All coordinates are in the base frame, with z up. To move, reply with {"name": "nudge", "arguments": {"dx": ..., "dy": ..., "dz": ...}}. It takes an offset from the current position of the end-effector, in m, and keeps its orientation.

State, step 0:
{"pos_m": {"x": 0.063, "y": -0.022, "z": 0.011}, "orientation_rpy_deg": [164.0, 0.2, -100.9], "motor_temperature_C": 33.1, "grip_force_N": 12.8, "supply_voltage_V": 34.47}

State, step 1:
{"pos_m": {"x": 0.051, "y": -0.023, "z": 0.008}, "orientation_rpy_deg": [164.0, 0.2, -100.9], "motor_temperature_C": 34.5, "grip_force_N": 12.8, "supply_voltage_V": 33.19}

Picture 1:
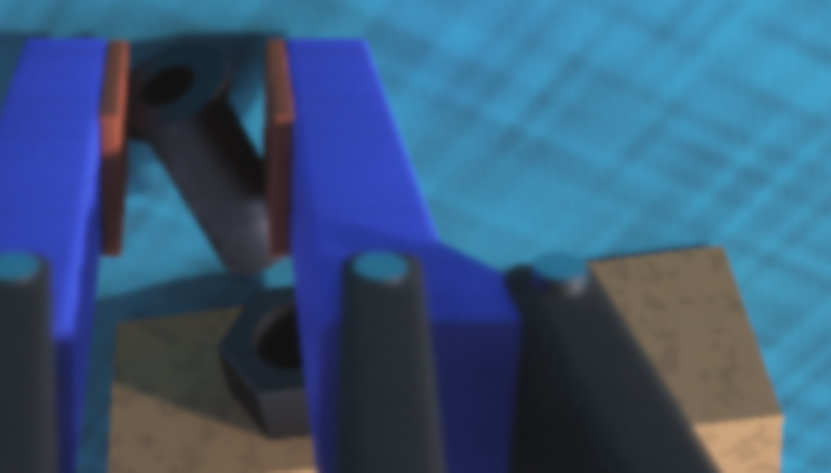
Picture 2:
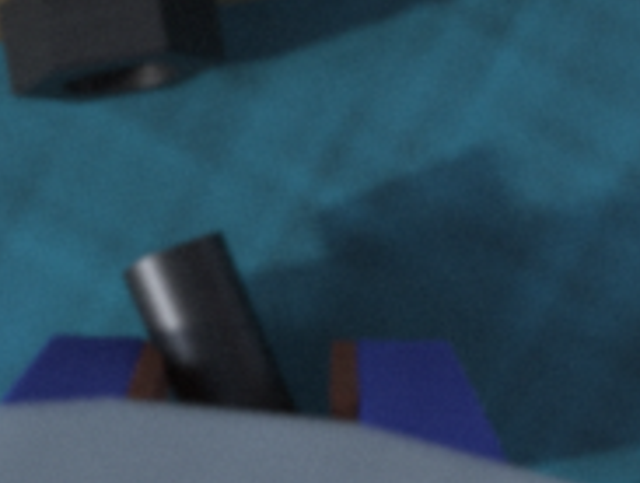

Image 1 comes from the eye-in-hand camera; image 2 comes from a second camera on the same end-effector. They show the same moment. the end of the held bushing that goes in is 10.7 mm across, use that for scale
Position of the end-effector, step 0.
{"x": 0.063, "y": -0.022, "z": 0.011}

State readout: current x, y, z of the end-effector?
{"x": 0.051, "y": -0.023, "z": 0.008}

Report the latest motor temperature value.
34.5 C

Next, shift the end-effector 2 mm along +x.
{"name": "nudge", "arguments": {"dx": 0.002, "dy": 0.000, "dz": 0.000}}
